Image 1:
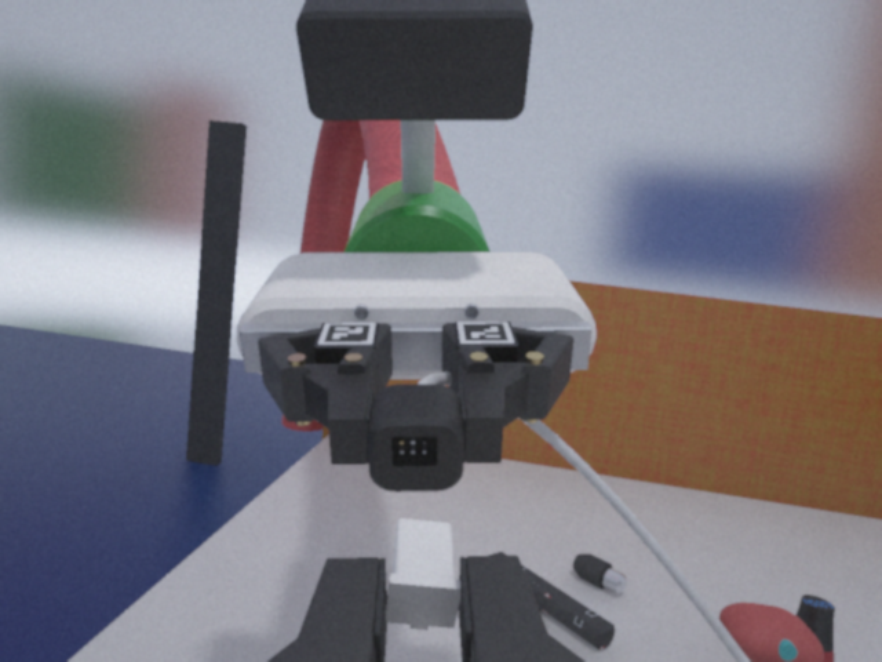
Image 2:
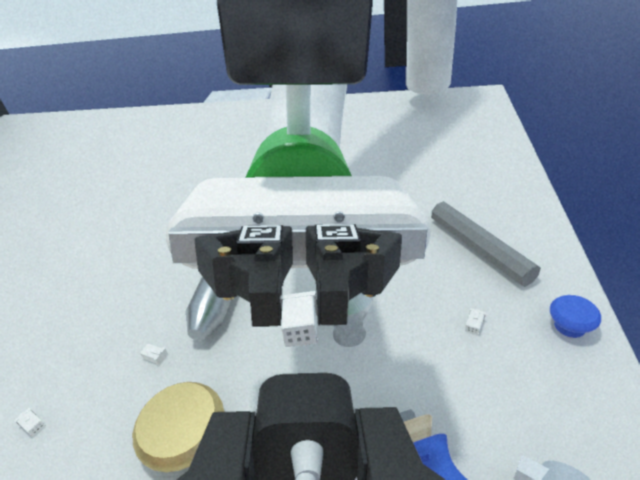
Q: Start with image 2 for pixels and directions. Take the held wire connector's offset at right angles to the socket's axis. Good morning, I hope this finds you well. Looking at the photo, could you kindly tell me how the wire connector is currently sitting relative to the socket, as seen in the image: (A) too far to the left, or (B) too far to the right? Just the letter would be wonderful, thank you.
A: A
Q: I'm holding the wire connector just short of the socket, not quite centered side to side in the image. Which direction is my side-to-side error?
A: Leftward.
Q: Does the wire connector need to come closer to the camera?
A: Yes.
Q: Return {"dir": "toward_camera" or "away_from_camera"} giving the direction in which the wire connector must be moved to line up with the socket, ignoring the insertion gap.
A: {"dir": "toward_camera"}
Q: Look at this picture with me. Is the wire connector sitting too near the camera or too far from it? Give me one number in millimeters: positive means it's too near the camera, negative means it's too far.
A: -0.8 mm
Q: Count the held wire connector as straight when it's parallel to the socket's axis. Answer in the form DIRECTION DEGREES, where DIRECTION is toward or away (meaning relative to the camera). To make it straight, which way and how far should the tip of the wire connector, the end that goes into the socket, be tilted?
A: toward 3.3
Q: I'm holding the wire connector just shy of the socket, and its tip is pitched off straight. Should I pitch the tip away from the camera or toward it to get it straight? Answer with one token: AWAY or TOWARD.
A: TOWARD
